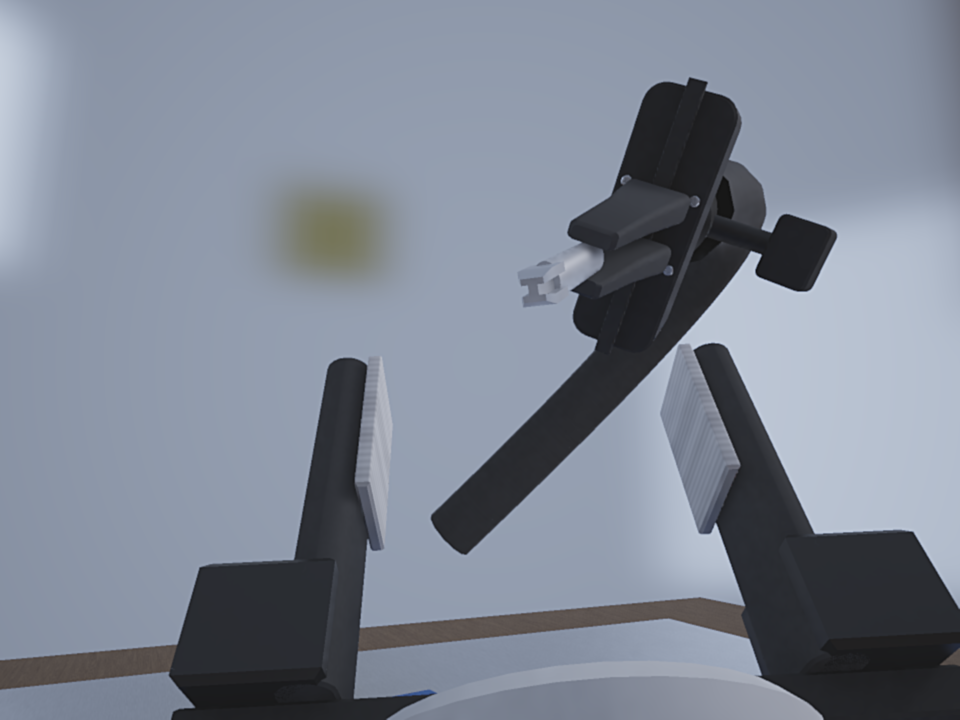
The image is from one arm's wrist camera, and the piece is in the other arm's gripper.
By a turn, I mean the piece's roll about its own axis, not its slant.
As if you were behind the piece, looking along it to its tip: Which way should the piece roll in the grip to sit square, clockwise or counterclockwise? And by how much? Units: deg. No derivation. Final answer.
26° counterclockwise

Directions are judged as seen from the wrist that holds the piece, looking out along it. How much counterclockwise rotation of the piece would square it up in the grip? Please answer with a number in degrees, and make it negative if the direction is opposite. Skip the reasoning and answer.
26

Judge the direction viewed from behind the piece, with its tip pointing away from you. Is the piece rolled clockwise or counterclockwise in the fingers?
clockwise
